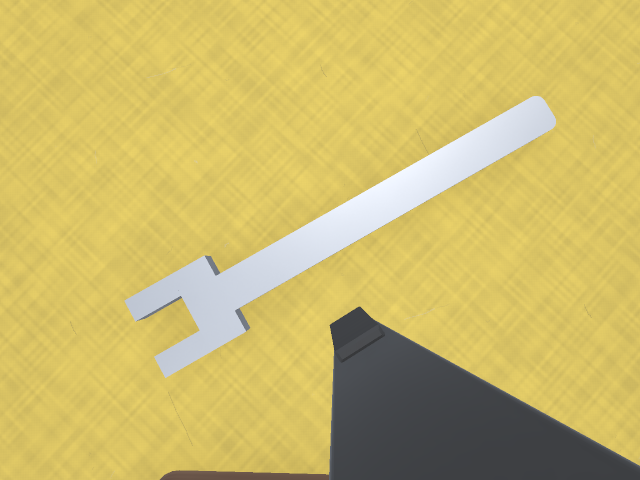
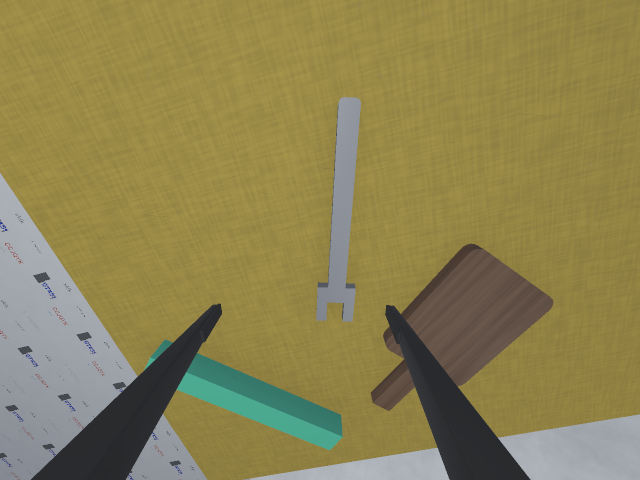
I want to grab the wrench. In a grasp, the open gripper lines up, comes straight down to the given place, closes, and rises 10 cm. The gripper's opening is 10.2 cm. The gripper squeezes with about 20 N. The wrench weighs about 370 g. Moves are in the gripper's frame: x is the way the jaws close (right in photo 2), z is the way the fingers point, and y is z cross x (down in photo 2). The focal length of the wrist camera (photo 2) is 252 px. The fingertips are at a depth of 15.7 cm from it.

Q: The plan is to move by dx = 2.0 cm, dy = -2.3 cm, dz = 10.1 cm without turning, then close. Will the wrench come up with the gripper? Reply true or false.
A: true

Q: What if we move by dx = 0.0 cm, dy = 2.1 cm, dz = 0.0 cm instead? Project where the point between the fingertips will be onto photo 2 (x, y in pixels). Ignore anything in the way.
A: [304, 335]

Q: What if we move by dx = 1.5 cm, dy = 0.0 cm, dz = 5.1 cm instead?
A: [326, 271]

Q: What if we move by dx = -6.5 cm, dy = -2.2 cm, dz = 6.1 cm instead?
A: [228, 241]

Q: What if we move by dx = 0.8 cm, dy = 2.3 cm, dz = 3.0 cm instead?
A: [316, 310]
